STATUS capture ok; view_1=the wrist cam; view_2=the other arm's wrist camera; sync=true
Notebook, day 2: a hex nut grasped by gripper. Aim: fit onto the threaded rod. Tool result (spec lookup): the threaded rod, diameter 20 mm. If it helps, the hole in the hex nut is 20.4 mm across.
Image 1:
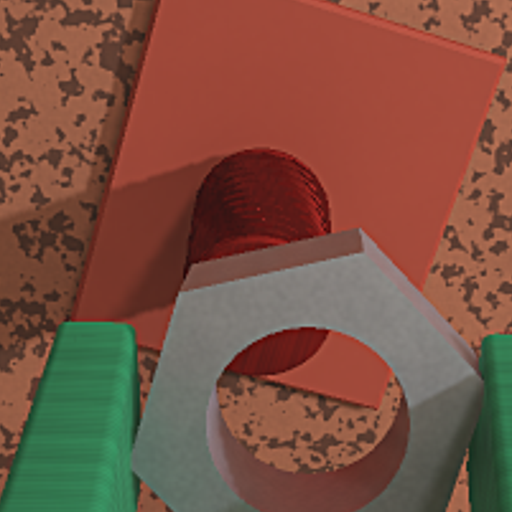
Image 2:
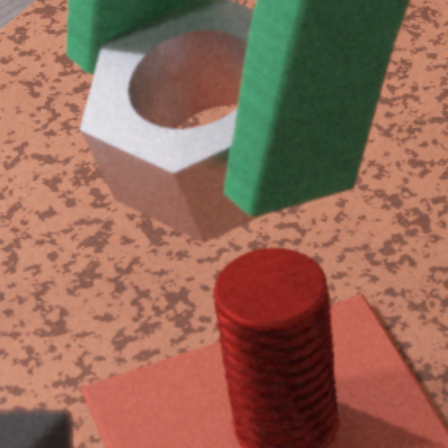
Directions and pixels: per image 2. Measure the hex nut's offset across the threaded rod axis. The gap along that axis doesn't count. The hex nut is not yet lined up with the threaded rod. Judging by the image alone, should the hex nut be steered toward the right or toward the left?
Toward the right

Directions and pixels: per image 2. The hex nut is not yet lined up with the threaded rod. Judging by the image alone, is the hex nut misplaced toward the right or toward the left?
Toward the left

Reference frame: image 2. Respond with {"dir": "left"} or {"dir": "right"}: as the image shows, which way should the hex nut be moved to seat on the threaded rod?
{"dir": "right"}

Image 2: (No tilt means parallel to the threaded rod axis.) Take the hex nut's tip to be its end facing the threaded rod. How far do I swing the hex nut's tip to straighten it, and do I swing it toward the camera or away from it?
8°, toward the camera

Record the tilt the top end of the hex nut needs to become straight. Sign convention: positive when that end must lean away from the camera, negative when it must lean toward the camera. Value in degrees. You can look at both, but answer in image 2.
8°

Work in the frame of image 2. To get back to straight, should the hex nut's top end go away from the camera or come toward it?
Away

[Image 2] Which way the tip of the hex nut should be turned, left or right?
It should be turned to the left.

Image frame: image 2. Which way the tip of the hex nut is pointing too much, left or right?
It points too much to the right.

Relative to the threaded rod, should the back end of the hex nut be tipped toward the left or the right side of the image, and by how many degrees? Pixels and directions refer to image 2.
Toward the right side, 10 degrees

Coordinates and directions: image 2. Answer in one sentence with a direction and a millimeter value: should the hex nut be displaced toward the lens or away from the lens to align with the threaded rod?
It should be displaced 3.8 mm toward the lens.

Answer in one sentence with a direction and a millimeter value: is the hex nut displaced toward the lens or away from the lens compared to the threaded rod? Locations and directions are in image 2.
It is displaced 3.8 mm away from the lens.
